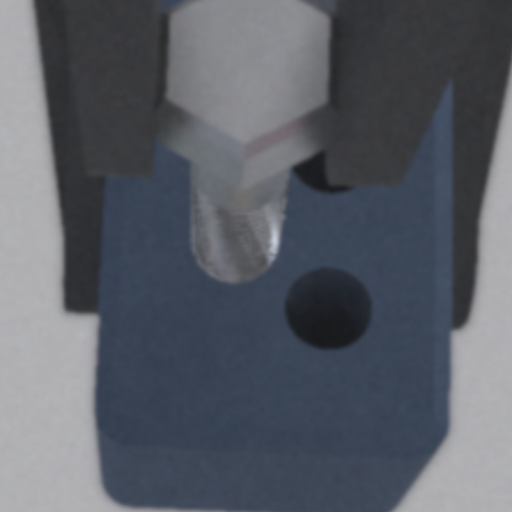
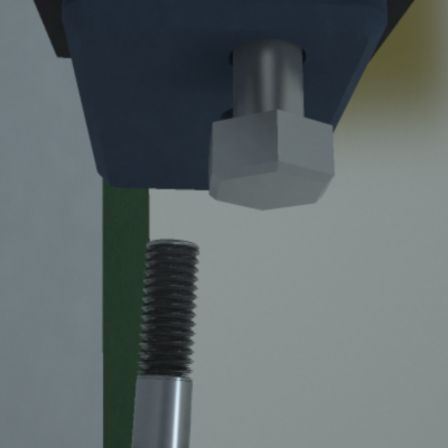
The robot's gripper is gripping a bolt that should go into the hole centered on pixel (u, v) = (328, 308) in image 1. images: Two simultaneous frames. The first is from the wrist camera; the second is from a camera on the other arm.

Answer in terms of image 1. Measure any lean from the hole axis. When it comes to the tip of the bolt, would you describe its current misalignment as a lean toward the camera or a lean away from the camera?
Away
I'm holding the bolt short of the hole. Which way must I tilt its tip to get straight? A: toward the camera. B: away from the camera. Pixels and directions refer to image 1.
A
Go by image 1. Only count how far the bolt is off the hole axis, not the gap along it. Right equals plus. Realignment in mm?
10 mm
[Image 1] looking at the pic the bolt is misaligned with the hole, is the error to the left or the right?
to the left
